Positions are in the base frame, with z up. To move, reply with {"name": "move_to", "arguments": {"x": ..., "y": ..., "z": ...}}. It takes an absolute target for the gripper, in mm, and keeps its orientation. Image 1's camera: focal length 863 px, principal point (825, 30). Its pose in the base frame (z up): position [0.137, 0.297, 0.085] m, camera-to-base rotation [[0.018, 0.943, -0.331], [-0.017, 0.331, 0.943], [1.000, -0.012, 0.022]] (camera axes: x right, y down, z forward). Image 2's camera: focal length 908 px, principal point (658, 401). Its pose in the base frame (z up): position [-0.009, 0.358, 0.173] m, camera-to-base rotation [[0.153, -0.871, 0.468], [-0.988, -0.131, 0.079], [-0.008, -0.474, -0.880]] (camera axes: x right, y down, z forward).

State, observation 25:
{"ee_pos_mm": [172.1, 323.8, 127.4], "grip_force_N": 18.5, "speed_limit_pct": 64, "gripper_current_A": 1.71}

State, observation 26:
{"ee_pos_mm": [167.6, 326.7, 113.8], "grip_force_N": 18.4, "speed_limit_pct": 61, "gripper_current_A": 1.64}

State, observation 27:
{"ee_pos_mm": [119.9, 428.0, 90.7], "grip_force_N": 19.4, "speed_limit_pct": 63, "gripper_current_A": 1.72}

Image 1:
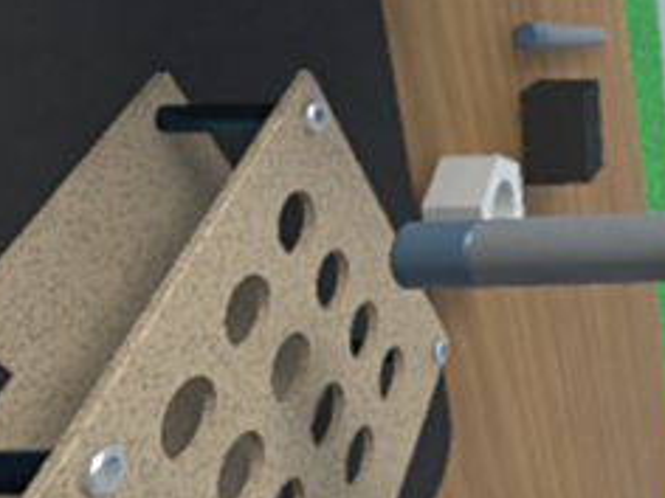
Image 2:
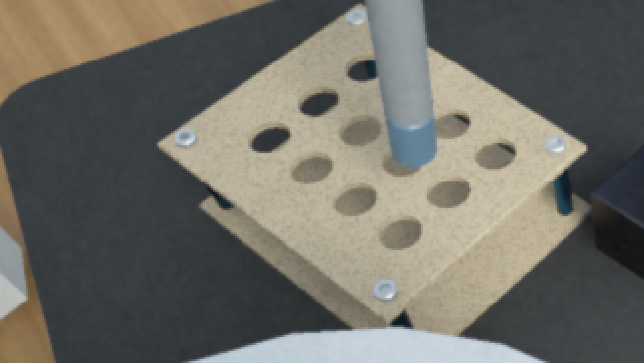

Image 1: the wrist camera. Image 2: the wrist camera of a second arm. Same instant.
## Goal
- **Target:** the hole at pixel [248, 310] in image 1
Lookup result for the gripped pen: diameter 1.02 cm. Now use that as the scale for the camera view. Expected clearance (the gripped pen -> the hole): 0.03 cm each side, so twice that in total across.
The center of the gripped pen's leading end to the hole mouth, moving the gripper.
{"name": "move_to", "arguments": {"x": 127.6, "y": 427.0, "z": 69.0}}
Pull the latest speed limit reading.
63%
